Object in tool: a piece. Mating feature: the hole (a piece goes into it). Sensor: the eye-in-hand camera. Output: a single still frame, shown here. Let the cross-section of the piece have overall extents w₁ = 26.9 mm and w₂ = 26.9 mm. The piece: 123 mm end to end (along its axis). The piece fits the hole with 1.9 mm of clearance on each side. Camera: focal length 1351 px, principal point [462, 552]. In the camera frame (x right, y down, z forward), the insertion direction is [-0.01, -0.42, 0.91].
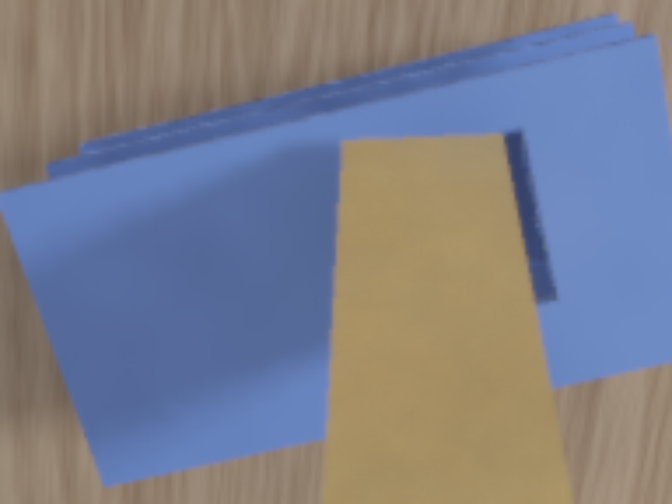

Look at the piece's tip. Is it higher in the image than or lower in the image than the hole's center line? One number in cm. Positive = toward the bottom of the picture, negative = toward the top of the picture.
-0.55

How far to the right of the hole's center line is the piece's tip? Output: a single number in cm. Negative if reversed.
-0.49

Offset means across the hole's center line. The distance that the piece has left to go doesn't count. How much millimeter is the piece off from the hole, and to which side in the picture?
4.9 mm to the left

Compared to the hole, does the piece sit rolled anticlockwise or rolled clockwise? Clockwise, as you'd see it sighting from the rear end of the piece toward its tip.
Clockwise

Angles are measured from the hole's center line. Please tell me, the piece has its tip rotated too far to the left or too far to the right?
Too far to the left.

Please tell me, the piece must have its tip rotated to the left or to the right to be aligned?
To the right.

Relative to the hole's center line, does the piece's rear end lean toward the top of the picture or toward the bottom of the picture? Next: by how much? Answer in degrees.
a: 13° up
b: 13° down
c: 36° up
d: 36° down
b

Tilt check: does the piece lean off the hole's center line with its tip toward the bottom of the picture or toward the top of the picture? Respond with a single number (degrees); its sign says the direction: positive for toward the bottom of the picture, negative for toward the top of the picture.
-13

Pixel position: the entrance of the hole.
[454, 238]

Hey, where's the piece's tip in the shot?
[425, 211]

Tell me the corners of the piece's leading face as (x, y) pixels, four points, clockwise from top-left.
[342, 139], [502, 133], [503, 279], [353, 285]

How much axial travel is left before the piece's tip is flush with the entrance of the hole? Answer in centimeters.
Can't tell exactly from nearly end-on: roughly 0.00 to 1.10 cm. A look from the side would help.

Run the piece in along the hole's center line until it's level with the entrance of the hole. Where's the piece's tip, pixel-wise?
[425, 206]
